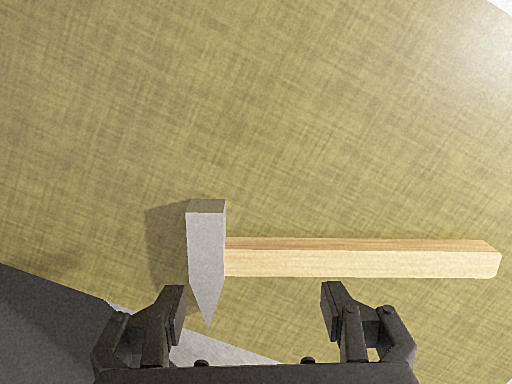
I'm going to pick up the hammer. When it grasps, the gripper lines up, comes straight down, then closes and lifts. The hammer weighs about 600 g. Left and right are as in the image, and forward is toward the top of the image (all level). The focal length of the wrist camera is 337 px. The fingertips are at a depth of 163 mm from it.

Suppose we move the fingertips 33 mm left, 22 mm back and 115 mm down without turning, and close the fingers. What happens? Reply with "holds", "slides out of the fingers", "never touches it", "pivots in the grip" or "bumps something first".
holds

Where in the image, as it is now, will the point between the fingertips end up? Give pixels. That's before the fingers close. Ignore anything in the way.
[211, 228]

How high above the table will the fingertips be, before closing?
9 mm

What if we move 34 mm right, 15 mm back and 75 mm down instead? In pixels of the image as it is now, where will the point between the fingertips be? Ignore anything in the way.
[299, 244]

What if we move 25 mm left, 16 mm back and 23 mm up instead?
[197, 360]

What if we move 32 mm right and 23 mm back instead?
[316, 332]

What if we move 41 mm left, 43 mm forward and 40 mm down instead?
[177, 185]
